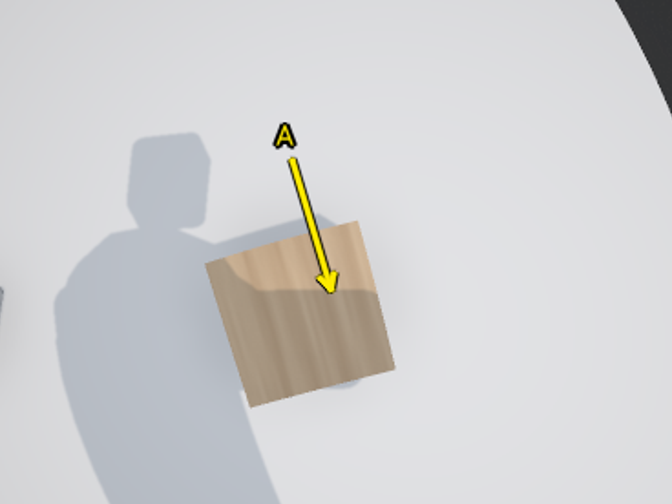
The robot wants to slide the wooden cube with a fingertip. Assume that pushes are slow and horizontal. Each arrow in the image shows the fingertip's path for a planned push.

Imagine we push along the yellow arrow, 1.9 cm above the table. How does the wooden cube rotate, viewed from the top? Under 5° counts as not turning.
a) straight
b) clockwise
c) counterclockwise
b
